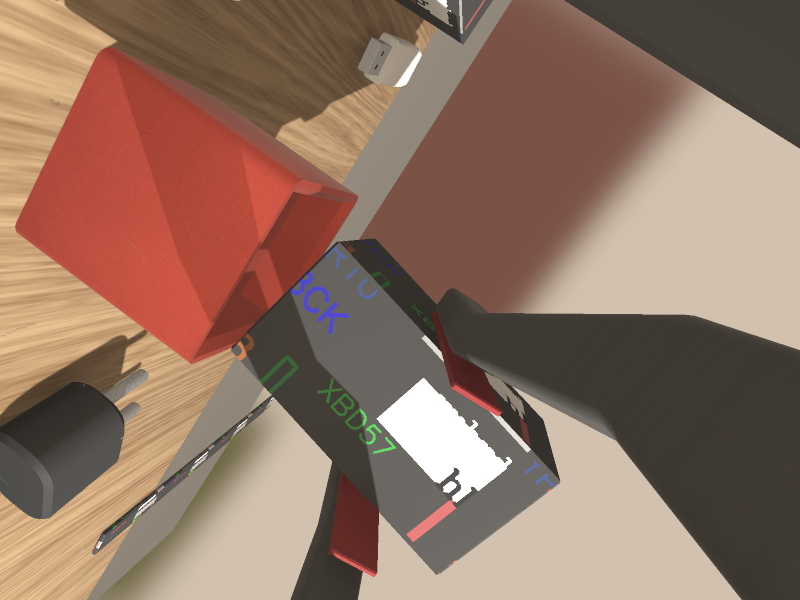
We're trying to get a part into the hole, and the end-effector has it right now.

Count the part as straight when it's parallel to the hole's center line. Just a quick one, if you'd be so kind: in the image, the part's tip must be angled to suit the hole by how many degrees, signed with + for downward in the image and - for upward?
+12°
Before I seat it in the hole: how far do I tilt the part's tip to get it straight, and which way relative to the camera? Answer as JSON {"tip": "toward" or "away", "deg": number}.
{"tip": "away", "deg": 5}
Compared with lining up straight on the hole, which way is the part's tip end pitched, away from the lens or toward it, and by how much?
Toward the lens, 5°
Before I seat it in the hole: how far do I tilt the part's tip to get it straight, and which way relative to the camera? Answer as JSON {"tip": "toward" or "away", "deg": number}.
{"tip": "away", "deg": 5}
